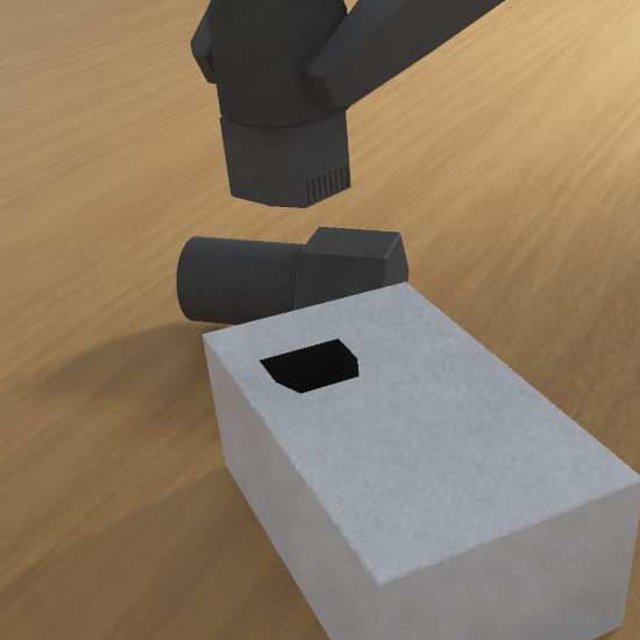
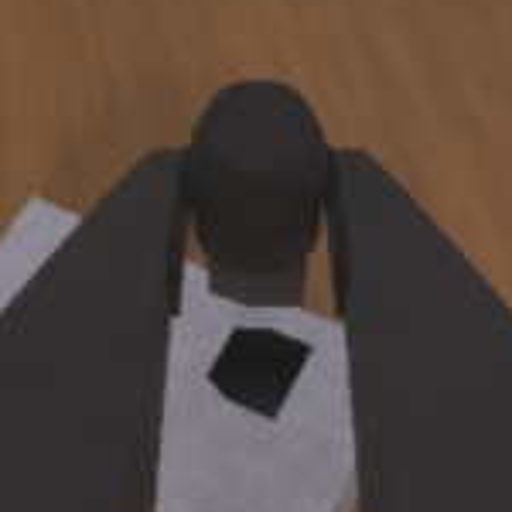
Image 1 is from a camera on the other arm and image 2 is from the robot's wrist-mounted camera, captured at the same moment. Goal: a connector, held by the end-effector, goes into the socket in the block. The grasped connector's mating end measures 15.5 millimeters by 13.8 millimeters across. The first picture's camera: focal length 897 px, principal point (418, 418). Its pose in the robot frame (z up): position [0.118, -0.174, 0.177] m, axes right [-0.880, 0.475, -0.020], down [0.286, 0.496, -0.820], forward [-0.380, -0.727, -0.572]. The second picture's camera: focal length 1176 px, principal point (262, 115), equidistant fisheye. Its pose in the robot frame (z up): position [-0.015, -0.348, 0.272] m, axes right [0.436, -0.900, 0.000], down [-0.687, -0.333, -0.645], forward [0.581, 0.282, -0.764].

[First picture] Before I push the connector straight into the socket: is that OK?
Not yet. Turn the connector 26° clockwise, as seen from its upper end. Then push it straight in.
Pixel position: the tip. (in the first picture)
(296, 190)
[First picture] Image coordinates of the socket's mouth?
(314, 366)
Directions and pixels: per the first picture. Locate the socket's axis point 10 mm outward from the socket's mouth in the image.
(309, 317)
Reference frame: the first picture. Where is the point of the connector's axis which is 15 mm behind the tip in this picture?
(286, 93)
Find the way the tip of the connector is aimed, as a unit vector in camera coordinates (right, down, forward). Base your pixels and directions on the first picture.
[0.03, 0.83, 0.56]
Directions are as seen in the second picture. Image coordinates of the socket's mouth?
(257, 367)
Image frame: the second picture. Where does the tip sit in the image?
(256, 262)
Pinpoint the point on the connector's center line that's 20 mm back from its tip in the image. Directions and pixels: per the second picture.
(257, 182)
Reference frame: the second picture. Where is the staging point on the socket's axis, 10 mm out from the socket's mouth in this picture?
(256, 339)
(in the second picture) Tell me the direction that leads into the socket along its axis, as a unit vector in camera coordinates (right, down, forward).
[0.00, 0.65, 0.76]
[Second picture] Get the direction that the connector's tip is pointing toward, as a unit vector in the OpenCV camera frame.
[-0.02, 0.64, 0.77]
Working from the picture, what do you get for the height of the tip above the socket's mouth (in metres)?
0.0331
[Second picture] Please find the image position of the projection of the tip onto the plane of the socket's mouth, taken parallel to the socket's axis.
(257, 367)
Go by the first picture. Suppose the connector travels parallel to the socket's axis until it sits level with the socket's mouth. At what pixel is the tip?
(314, 366)
